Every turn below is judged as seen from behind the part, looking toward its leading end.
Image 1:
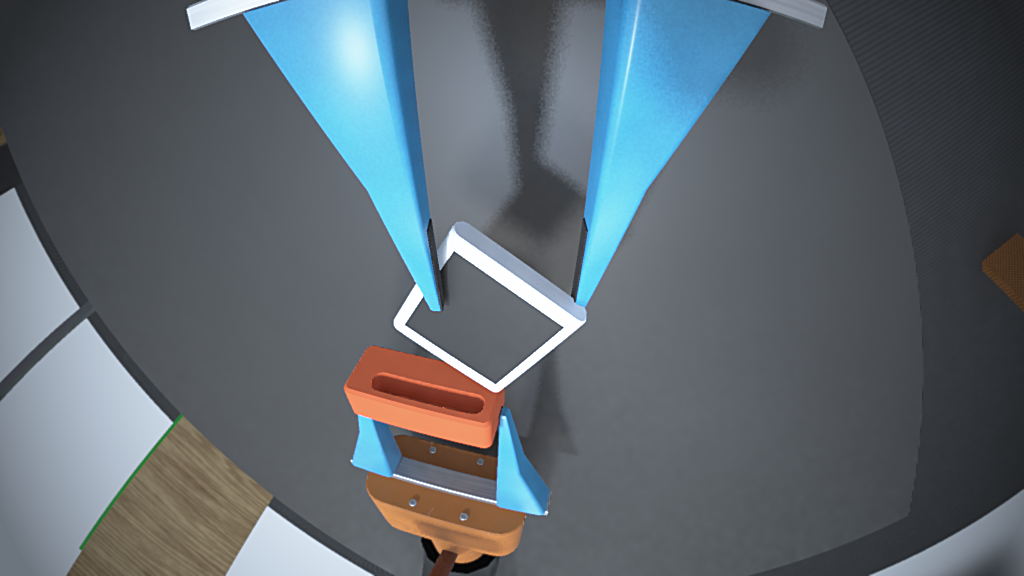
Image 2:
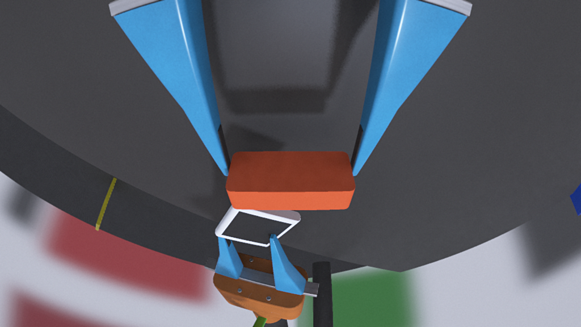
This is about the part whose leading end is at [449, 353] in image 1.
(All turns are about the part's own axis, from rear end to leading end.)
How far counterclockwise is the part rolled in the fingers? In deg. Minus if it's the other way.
-18.9

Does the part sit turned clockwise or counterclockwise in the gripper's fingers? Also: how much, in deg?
clockwise, 18.9 deg
